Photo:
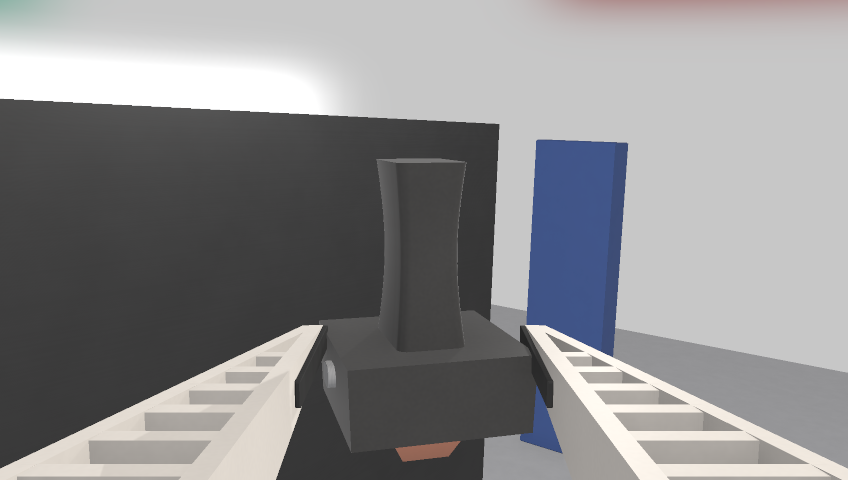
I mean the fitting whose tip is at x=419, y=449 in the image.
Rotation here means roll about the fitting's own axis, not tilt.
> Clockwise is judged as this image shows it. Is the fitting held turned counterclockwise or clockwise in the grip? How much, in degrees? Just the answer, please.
15.3 degrees counterclockwise

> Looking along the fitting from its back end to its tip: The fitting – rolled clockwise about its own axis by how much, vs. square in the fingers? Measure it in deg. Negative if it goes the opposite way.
-15.3
